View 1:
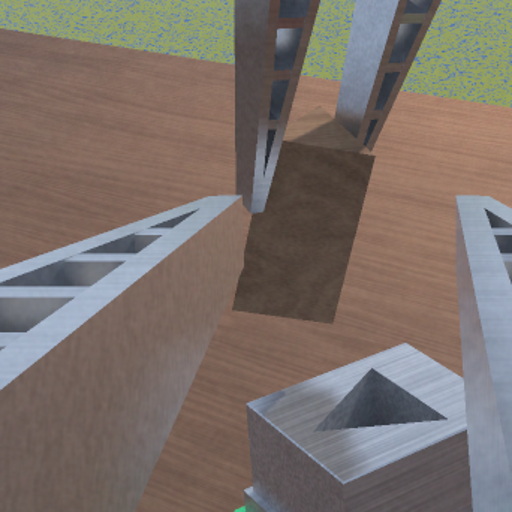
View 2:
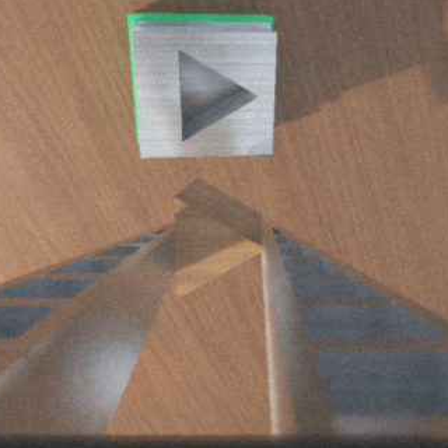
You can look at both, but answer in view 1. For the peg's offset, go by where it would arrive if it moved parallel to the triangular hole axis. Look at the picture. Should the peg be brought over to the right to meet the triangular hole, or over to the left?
right
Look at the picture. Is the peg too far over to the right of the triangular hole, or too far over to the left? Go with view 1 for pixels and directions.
left
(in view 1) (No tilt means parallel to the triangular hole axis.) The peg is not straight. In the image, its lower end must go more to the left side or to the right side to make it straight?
right
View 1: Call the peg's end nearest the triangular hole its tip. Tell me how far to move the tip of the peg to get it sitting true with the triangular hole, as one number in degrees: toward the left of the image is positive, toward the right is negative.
-15°
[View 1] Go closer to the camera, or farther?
Closer.
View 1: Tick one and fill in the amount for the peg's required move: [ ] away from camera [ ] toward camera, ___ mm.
Toward camera, 34.6 mm
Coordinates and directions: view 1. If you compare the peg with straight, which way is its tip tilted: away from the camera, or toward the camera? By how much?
Away from the camera, 9 degrees
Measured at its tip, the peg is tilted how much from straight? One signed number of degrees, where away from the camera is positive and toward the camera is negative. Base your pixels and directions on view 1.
+9°
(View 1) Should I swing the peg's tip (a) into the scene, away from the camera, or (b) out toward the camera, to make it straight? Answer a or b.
b
